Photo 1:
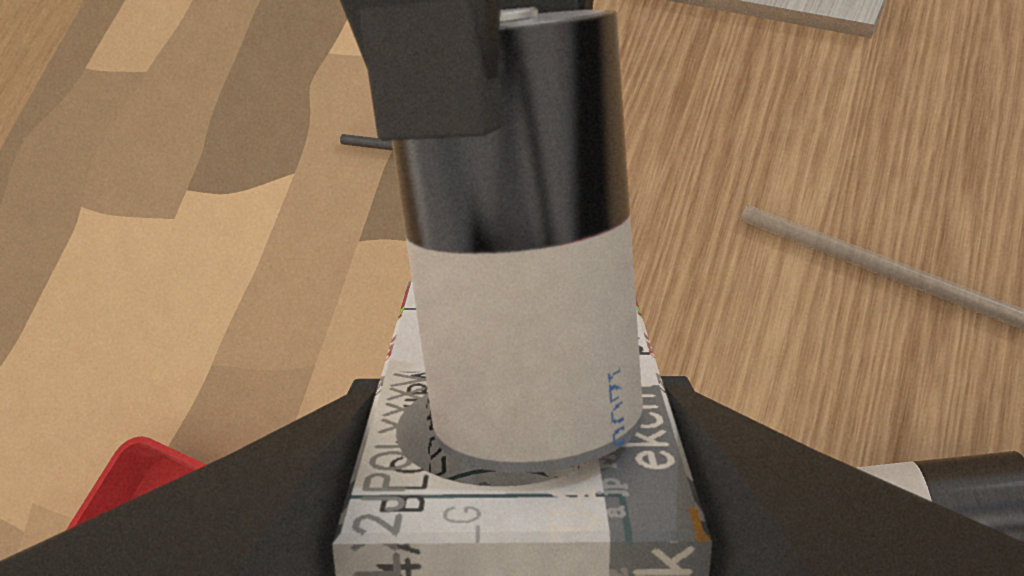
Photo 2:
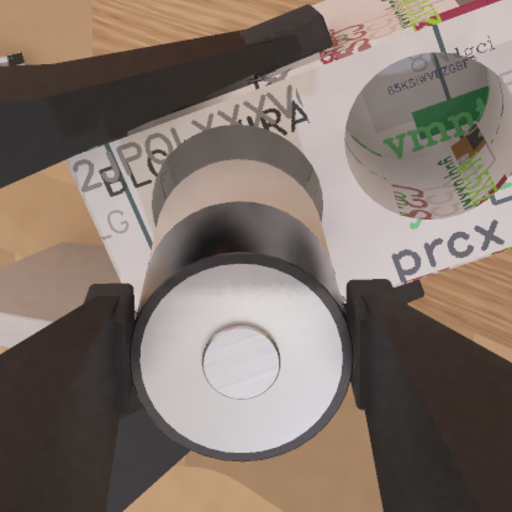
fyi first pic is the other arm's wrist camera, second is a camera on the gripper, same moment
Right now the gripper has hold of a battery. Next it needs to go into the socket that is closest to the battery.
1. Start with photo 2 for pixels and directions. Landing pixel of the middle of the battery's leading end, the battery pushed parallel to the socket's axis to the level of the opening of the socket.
[239, 234]
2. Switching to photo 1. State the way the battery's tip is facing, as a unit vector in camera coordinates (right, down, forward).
[0.10, 0.94, 0.31]
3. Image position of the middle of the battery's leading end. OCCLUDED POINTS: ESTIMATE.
[538, 421]
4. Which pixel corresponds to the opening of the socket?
[502, 425]
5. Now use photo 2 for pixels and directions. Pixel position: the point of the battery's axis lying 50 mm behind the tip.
[240, 332]
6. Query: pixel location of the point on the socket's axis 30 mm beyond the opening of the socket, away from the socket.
[233, 270]
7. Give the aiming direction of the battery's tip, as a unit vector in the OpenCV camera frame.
[0.01, -0.22, 0.97]
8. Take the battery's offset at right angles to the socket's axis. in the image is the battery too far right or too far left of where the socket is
too far right
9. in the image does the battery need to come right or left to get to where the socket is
left
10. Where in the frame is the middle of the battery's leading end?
[239, 237]
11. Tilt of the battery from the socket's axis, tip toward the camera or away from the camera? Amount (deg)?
Away, 6 deg
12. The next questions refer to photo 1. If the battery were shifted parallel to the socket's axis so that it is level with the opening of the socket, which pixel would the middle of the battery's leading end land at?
[538, 431]
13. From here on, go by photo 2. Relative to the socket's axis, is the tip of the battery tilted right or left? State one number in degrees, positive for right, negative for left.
-1
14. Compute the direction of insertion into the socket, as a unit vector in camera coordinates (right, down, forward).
[0.04, -0.33, 0.94]
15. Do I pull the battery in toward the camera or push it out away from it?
Pull it in toward the camera, 6.0 mm.
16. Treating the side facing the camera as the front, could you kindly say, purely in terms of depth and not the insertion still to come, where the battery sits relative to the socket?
Behind it
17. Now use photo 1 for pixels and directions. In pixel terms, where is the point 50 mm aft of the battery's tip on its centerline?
[504, 102]
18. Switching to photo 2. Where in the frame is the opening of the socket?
[237, 206]
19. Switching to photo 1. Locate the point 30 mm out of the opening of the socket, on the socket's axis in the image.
[498, 249]
